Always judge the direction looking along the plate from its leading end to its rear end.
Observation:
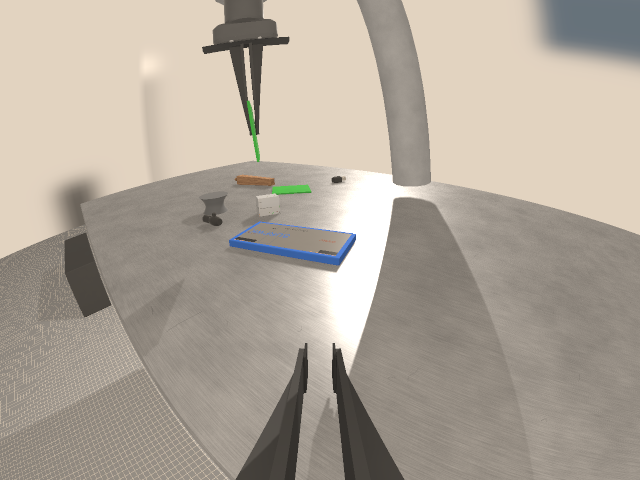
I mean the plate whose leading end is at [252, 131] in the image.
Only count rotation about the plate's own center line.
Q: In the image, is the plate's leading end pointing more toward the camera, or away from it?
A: toward

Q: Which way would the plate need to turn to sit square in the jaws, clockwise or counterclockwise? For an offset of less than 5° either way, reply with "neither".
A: neither
